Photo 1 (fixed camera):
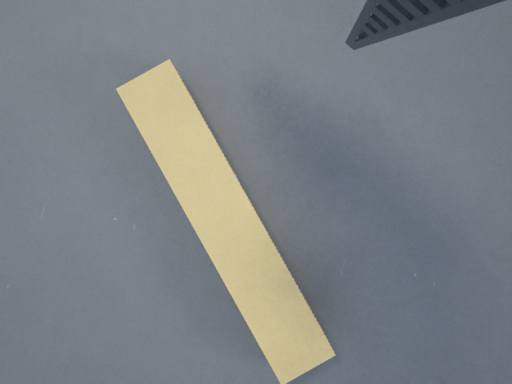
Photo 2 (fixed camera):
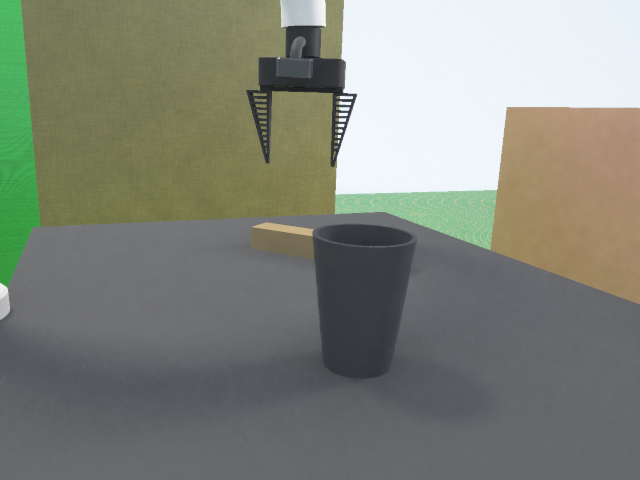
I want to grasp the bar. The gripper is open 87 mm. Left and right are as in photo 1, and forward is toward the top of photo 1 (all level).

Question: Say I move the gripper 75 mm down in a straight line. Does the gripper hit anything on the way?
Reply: No.
